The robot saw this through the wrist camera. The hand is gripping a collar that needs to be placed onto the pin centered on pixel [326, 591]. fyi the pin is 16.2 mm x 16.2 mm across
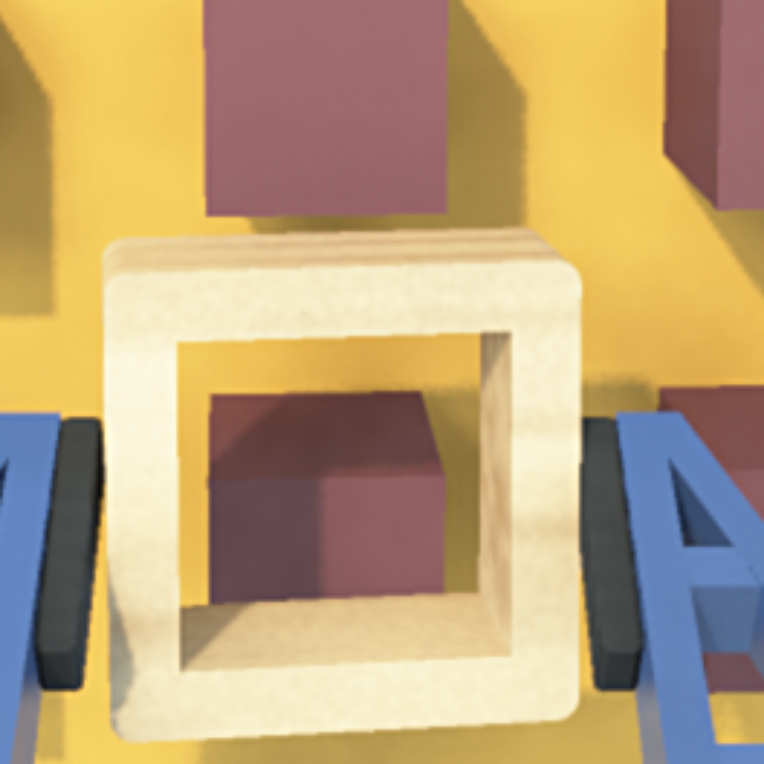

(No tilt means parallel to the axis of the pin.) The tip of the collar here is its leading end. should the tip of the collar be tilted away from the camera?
no
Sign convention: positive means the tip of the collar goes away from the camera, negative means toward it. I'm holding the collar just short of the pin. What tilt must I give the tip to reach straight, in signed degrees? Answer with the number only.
-2
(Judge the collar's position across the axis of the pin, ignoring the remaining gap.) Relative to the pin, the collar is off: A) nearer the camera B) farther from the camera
A
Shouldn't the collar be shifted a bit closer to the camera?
No
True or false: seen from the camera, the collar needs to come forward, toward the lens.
False
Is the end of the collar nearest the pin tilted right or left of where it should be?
left
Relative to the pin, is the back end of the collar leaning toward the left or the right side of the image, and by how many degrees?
Toward the right side, 4 degrees
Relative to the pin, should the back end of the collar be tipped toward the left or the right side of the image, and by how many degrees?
Toward the left side, 4 degrees
